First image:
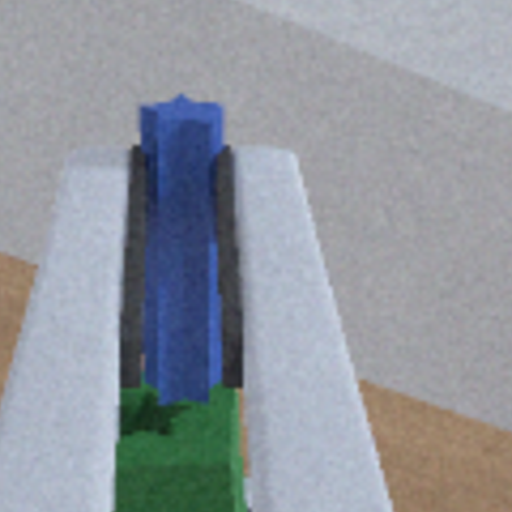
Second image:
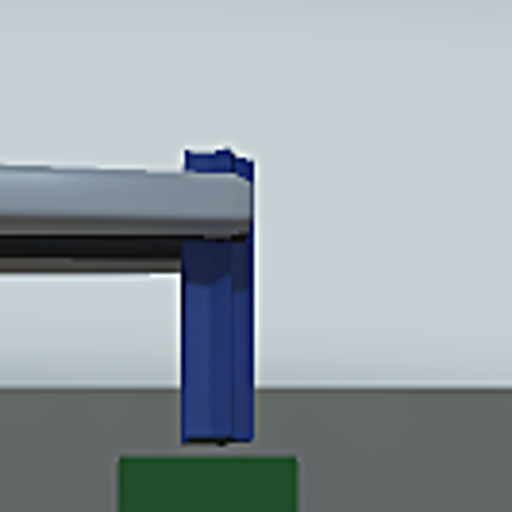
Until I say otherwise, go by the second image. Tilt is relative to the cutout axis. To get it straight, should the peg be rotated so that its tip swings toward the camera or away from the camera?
Toward the camera
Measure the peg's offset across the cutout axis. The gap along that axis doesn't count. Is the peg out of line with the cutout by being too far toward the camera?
Yes
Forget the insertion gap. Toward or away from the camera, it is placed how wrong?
Too much toward the camera
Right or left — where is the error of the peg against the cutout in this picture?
Right
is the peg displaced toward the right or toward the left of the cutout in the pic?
toward the right
